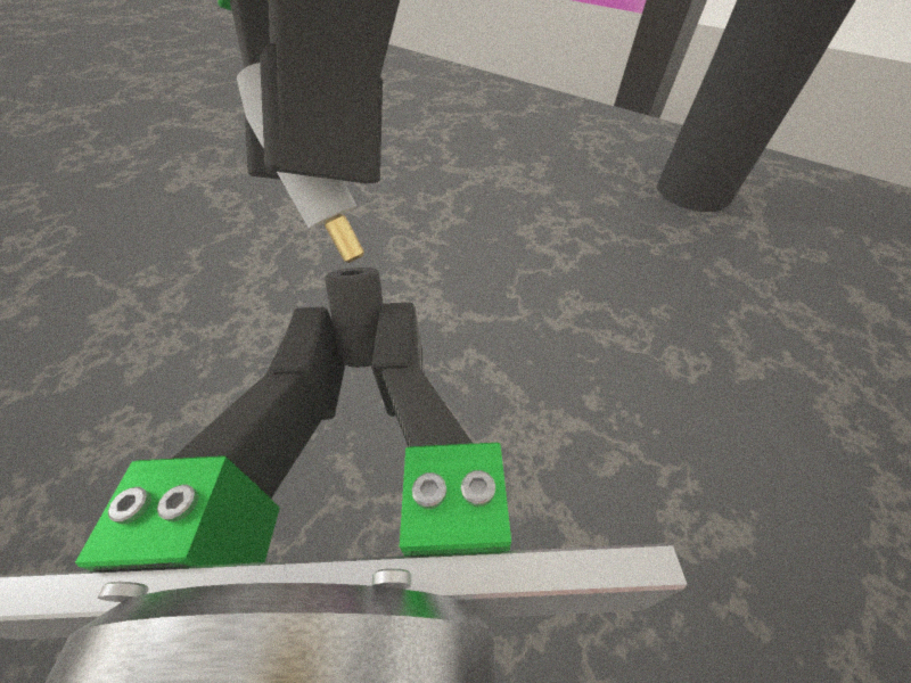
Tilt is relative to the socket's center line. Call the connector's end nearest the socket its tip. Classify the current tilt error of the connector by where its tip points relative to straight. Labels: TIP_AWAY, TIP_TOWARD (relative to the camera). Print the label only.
TIP_TOWARD

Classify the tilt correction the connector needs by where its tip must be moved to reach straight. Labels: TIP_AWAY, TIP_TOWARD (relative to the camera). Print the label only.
TIP_AWAY

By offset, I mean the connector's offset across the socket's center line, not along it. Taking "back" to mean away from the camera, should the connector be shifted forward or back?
back

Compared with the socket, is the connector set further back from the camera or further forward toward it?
Further forward

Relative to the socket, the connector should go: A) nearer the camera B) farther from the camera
B

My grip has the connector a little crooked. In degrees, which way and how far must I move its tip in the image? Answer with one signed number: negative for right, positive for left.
20°

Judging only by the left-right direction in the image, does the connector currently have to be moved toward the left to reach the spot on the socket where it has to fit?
Yes

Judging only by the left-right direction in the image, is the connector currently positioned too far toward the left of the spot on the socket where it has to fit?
No

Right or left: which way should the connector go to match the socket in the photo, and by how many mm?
Left, 1 mm
